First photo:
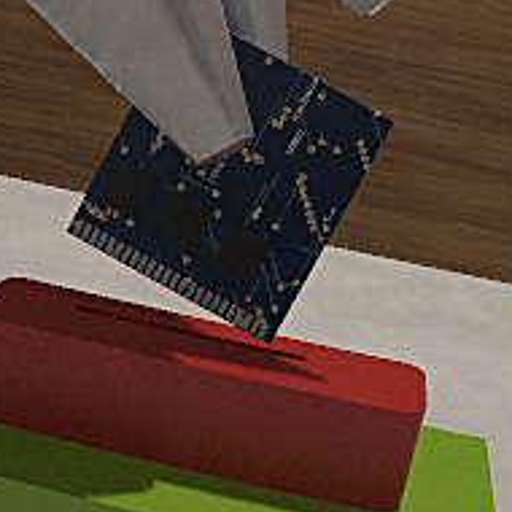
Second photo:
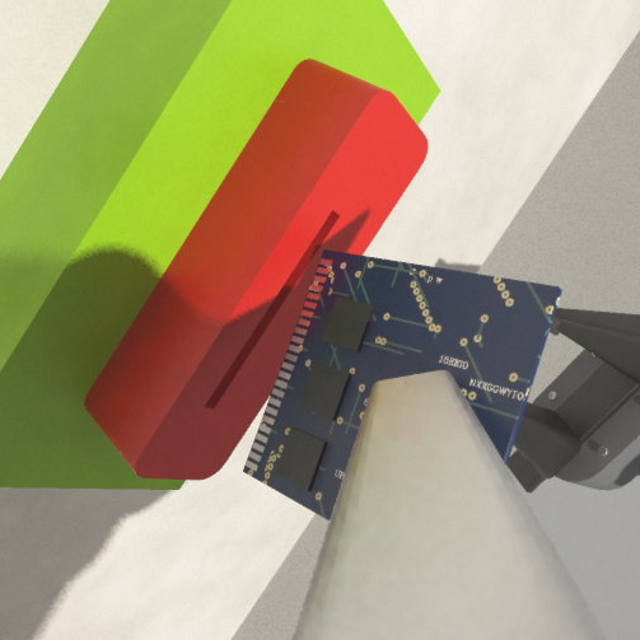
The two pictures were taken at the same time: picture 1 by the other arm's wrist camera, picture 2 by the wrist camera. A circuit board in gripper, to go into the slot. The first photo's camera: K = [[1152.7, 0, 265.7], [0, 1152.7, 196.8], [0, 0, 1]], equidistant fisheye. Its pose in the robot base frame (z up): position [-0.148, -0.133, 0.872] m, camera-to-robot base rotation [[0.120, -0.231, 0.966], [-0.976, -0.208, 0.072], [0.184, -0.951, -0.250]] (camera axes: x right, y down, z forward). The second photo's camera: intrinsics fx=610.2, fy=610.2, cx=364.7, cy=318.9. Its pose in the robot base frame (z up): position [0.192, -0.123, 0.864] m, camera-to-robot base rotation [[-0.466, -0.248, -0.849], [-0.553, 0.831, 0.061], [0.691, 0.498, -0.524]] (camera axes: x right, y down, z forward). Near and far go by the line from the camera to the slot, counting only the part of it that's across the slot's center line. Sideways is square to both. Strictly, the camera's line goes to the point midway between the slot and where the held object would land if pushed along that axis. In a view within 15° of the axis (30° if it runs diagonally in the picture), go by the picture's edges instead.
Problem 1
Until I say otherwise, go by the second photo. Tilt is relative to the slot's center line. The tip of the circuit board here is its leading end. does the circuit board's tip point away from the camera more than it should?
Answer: yes
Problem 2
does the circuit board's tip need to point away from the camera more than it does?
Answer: no
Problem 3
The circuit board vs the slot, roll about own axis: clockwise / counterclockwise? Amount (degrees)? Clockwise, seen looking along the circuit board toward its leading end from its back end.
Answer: 0.5 deg counterclockwise
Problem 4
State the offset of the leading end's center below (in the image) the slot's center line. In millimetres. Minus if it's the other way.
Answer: 6
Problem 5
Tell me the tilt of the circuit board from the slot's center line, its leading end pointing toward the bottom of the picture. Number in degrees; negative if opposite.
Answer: 14.8
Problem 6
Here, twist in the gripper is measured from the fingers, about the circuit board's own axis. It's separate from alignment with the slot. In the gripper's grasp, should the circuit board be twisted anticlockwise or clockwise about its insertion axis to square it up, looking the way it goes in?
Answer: Clockwise
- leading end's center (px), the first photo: (167, 288)
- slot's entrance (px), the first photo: (189, 333)
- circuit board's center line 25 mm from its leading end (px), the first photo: (222, 187)
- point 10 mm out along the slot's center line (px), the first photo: (196, 291)
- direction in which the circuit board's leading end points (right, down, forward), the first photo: [-0.48, 0.87, 0.10]
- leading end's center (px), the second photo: (286, 358)
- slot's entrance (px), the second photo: (271, 311)
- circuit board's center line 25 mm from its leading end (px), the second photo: (371, 388)
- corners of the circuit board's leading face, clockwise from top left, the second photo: (322, 251), (327, 254), (248, 469), (242, 468)
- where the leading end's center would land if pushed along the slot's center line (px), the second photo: (259, 336)
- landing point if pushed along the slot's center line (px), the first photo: (160, 328)
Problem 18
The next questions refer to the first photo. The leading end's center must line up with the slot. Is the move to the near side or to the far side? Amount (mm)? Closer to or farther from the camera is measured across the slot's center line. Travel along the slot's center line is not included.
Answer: 0 mm
